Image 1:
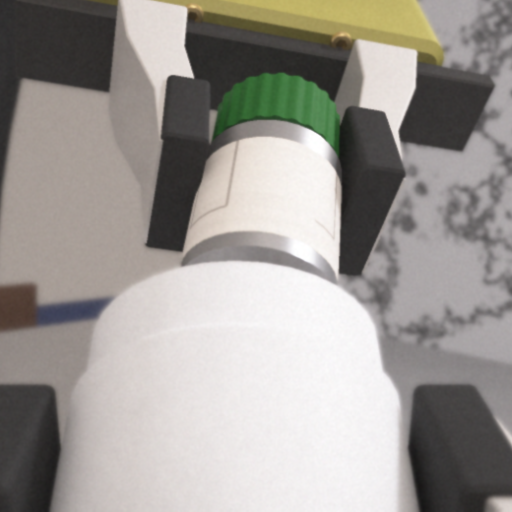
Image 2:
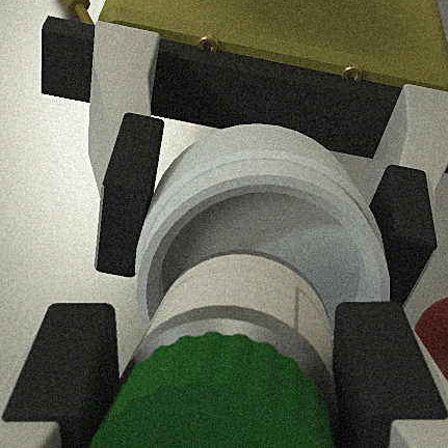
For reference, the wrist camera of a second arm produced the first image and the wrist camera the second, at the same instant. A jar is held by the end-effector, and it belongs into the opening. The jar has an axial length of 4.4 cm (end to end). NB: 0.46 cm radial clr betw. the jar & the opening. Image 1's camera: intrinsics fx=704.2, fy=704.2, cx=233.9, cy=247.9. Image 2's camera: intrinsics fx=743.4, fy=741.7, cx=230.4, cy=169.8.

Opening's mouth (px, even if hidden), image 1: (234, 355)
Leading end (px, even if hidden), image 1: (254, 307)
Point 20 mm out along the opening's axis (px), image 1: (234, 255)
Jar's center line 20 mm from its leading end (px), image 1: (266, 213)
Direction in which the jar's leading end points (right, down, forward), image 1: [-0.12, 0.77, -0.63]
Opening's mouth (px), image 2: (263, 296)
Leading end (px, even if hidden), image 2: (244, 327)
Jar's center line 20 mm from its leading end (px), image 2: (231, 387)
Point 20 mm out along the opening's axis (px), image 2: (270, 357)
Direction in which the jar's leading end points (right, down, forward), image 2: [0.10, -0.17, 0.98]
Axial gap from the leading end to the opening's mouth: 10.0 mm
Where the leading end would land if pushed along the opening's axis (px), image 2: (242, 300)
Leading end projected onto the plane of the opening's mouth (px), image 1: (255, 360)
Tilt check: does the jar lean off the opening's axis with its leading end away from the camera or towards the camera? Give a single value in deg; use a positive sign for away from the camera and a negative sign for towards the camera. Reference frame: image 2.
6
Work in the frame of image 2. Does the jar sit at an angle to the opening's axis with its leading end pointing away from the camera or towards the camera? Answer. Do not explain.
Away
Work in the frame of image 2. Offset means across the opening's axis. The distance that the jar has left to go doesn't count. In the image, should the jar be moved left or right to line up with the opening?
Right
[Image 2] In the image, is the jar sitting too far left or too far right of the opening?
Left
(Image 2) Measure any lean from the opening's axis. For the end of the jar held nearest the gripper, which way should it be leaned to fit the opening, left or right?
right
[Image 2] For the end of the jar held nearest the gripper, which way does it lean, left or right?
left
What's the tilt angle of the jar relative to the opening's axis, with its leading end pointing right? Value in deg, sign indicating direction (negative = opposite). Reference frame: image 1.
-7
